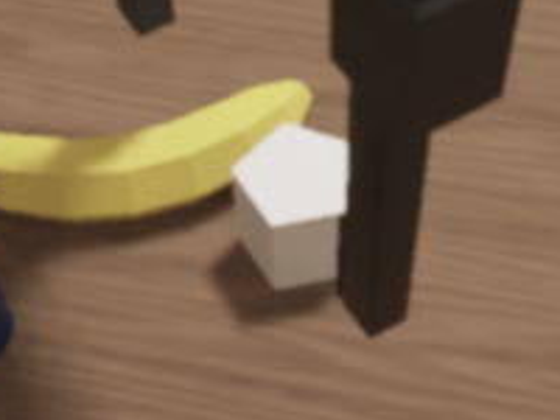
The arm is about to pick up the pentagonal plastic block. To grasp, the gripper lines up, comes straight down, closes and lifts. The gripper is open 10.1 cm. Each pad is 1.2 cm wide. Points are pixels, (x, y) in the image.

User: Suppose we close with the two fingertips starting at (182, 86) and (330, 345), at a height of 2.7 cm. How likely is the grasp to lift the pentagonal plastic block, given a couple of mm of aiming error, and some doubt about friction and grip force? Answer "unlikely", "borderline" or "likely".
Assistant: likely
